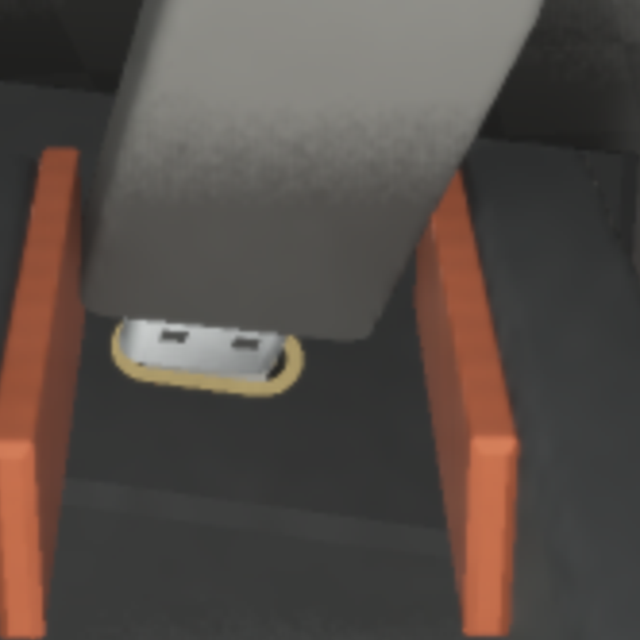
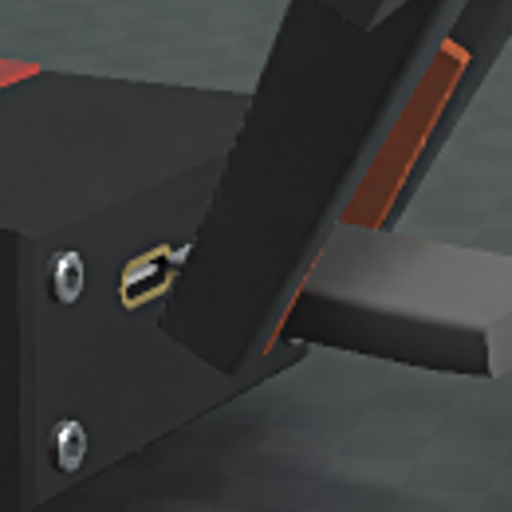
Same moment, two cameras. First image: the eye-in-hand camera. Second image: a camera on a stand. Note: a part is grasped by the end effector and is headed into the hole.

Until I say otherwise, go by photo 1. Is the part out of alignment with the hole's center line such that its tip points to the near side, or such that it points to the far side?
Far side
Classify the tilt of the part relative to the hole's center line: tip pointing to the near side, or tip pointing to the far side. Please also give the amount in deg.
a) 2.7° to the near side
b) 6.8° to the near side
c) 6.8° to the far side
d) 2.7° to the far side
d
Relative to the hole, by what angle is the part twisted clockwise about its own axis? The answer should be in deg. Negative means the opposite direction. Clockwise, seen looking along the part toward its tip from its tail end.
-9.2
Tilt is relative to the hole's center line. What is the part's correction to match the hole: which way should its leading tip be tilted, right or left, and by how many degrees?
Right, 12.3 degrees
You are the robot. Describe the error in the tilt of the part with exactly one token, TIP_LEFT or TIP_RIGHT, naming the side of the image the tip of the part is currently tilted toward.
TIP_LEFT
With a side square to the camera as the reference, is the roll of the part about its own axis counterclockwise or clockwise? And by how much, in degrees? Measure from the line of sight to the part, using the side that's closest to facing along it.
Counterclockwise, 18.6°
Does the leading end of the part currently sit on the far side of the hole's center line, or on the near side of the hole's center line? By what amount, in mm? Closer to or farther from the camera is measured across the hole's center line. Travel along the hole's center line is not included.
Near side, 2.9 mm
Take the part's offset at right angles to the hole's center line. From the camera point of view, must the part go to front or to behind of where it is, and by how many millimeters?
To behind, 2.9 mm
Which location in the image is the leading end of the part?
[197, 349]
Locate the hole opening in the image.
[206, 352]
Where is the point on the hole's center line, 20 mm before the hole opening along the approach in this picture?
[198, 130]
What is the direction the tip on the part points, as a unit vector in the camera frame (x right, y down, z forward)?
[-0.19, 0.55, 0.81]
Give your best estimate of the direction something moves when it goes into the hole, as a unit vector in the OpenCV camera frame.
[0.02, 0.59, 0.81]
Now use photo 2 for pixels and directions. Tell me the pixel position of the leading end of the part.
[194, 253]
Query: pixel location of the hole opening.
[147, 276]
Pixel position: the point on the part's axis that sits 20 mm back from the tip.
[362, 289]
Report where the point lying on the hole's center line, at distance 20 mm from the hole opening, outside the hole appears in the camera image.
[338, 302]
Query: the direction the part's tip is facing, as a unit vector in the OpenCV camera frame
[-0.73, -0.20, 0.65]
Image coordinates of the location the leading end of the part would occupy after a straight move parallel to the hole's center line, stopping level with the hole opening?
[146, 246]
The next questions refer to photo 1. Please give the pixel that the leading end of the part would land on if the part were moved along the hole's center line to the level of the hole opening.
[199, 399]
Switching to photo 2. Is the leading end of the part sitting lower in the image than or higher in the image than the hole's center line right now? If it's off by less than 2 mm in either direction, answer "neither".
Higher
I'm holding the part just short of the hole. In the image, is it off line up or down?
up
